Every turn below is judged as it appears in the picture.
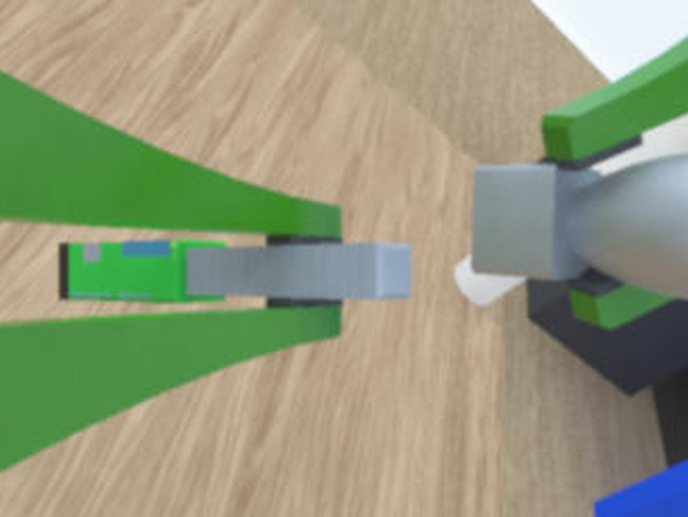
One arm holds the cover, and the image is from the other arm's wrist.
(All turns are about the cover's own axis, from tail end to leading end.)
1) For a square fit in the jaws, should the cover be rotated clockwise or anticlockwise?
Anticlockwise
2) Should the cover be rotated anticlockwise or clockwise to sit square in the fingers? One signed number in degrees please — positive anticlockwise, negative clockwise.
+23
